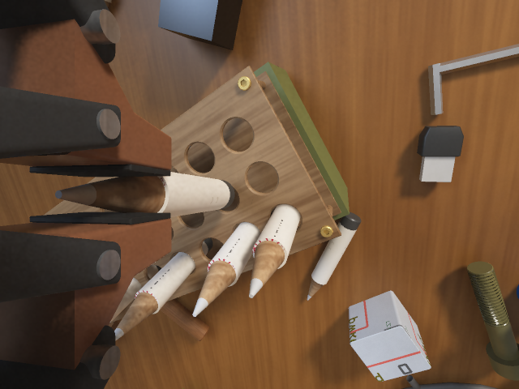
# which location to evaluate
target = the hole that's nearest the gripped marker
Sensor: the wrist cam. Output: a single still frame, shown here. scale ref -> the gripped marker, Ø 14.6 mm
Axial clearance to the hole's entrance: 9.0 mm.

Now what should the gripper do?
Swing the gripped marker's tail end 4° to the left and 19° toward the bottom of the picture, pivoting on its leading end. Move the gripped marker 3 mm to the left and 6 mm toward the bottom of the picture. Then slide it straight in.
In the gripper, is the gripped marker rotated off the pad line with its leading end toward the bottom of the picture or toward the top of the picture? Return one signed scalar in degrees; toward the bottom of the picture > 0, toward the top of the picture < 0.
0
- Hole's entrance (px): (223, 198)
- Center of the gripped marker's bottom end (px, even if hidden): (221, 194)
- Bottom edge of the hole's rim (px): (224, 212)
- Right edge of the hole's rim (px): (238, 200)
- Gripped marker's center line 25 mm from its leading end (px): (202, 194)
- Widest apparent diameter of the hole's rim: 31 px
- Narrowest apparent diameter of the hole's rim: 26 px
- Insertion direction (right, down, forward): [0.26, -0.32, 0.91]
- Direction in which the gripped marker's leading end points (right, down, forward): [0.19, 0.00, 0.98]
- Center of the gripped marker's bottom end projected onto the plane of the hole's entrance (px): (227, 189)
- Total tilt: 19°
